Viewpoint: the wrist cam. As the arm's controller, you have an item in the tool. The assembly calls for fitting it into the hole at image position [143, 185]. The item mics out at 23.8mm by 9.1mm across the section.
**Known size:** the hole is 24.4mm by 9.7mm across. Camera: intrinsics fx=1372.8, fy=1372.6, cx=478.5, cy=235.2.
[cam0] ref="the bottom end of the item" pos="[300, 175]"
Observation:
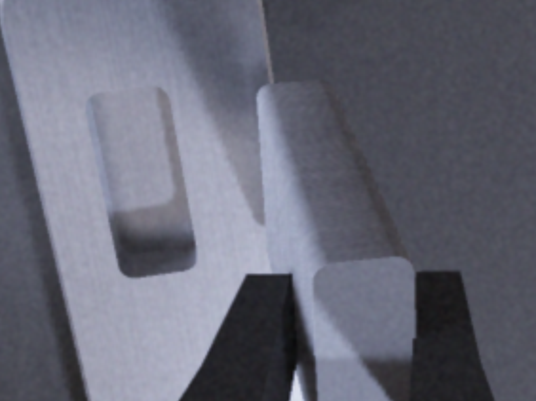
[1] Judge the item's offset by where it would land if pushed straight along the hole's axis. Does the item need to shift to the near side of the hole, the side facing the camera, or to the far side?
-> far

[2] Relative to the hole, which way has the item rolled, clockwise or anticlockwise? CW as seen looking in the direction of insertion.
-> clockwise

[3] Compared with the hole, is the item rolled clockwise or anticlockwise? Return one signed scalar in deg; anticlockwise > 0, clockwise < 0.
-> -4

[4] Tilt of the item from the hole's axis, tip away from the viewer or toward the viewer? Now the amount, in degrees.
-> toward, 1°

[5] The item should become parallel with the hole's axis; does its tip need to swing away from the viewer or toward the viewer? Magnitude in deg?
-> away, 1°

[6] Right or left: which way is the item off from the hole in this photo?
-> It's off to the right.

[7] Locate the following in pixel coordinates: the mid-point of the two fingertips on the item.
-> [356, 308]

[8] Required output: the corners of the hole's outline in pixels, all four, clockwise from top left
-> [81, 95], [166, 83], [200, 268], [121, 280]

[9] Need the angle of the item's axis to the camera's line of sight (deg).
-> 24°

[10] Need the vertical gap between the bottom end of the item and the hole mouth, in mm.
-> 4 mm

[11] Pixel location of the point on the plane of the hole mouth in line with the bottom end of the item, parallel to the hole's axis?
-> [297, 162]
